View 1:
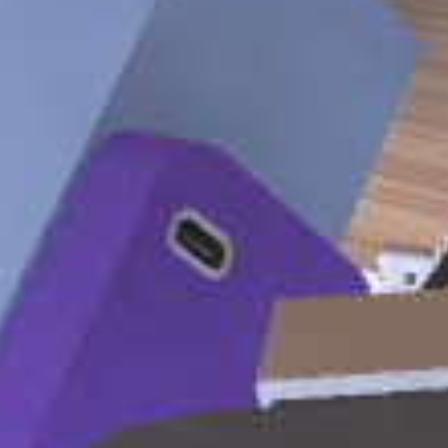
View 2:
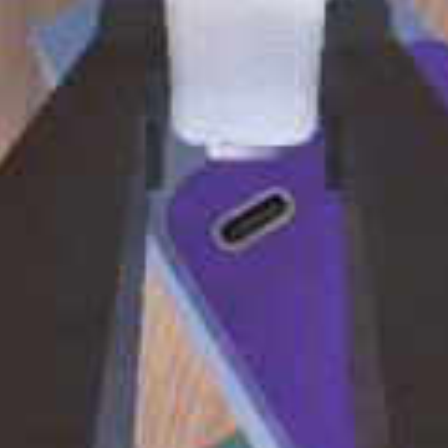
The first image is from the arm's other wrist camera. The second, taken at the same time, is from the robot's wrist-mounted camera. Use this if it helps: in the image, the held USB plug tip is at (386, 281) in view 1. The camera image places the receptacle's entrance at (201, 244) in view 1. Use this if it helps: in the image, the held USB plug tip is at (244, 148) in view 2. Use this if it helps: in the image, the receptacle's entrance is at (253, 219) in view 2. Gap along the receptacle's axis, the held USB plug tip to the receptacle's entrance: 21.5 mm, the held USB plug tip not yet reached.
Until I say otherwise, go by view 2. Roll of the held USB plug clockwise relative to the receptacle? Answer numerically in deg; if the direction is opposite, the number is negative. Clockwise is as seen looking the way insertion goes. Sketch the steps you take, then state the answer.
Across its leading end, its midline runs from (205, 148) to (284, 148)
Matched to the receptacle, that would run from (210, 167) to (278, 130)
So it's rolled about 32° clockwise
Answer: 32
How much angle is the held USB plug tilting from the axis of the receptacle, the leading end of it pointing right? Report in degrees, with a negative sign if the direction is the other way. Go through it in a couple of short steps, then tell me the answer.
Leading end at (244, 148)
20 mm back along its center line: (245, 43)
If it were straight, that would be at (232, 67)
The difference has a component of 15.7 px right
At about 10.77 px/mm, that's 15.7 / 10.77 = 1.5 mm
Its back end leans asin(1.5 / 20) = 4° that way, so its leading end points left
Answer: -4
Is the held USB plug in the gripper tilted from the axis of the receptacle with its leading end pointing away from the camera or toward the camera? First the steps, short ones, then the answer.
Leading end at (244, 148)
20 mm back along its center line: (245, 43)
If it were straight, that would be at (232, 67)
The difference has a component of 22.8 px away from the camera
At about 9.8 px/mm, that's 22.8 / 9.8 = 2.3 mm
Its back end leans asin(2.3 / 20) = 7° that way, so its leading end points toward the camera
Answer: toward
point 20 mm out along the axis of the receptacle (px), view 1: (371, 278)
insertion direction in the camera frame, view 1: [-0.88, -0.11, 0.46]
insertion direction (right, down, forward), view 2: [0.04, 0.54, 0.84]
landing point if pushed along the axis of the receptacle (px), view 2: (254, 218)
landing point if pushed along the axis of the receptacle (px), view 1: (201, 244)
